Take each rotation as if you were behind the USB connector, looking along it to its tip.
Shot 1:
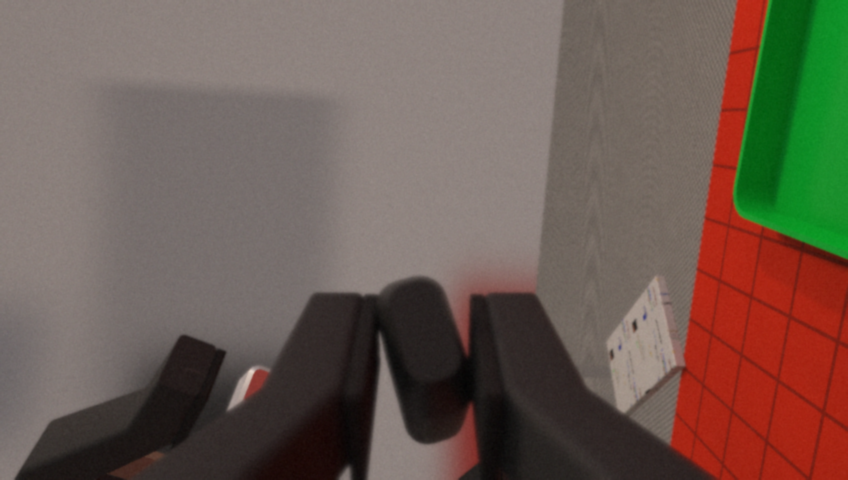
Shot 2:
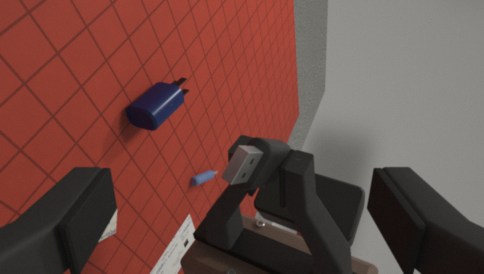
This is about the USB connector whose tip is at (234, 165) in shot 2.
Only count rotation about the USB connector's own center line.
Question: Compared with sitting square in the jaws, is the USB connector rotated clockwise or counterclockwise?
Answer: Counterclockwise
